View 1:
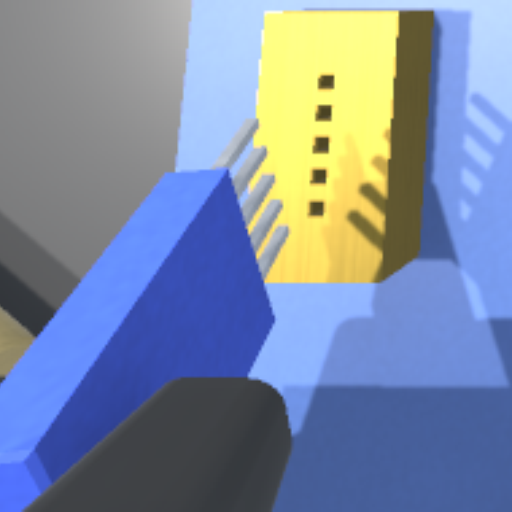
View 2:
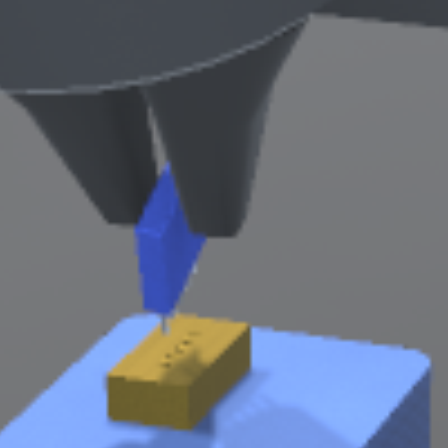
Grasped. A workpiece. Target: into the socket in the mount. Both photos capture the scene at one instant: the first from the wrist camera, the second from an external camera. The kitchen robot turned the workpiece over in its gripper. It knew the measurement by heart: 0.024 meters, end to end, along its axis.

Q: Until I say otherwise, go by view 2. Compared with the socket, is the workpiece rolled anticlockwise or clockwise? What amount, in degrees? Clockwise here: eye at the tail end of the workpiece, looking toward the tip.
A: 0 deg
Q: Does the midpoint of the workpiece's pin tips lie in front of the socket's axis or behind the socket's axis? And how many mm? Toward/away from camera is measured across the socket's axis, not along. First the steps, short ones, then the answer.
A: View 2: tip at (179, 301), socket at (179, 348)
View 1: tip at (269, 177), socket at (321, 144)
Let g be the gap along the axis, d the offset away from view 2's camera, and s the offset to the right in view 2
s ≈ 0.2 mm
In view 2 it looks 6.2 mm out along the axis: 0.92 g + 0.4 d = 6.2
In view 1 it looks 1.1 mm across the axis (down is positive): -1.0 d - 0.08 s = 1.1
Solving: g = 7.2 mm, d = -1.1 mm
Final answer: In front, 1.1 mm
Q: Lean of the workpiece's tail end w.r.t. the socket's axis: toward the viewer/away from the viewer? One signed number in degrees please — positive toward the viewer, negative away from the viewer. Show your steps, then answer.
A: If it were straight, the workpiece would be seen about 68° from end-on
It's seen about 35° from end-on
Its tail end leans 68 - 35 = 33° toward the viewer, so its tip points away from the viewer
Final answer: 33
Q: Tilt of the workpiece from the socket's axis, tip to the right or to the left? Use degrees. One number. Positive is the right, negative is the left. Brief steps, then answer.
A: Tip at (179, 301)
20 mm back along its center line: (170, 208)
If it were straight, that would be at (176, 155)
The difference has a component of 7.2 px to the left
At about 7.97 px/mm, that's 7.2 / 7.97 = 0.9 mm
Its tail end leans asin(0.9 / 20) = 3° that way, so its tip points to the right
Final answer: 3
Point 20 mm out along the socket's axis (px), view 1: (109, 215)
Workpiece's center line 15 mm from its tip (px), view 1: (148, 372)
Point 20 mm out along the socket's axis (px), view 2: (175, 205)
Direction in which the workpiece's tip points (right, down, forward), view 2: [0.00, 0.57, 0.82]
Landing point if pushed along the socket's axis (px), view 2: (181, 352)
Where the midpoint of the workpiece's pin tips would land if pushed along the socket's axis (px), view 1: (328, 156)
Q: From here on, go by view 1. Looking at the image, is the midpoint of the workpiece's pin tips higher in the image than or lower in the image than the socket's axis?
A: Lower
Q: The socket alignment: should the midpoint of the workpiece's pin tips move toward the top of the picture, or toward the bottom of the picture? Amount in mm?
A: Up, 1.1 mm
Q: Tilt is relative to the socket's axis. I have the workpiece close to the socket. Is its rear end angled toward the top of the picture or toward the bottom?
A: Bottom
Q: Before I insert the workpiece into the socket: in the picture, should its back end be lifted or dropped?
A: Lifted
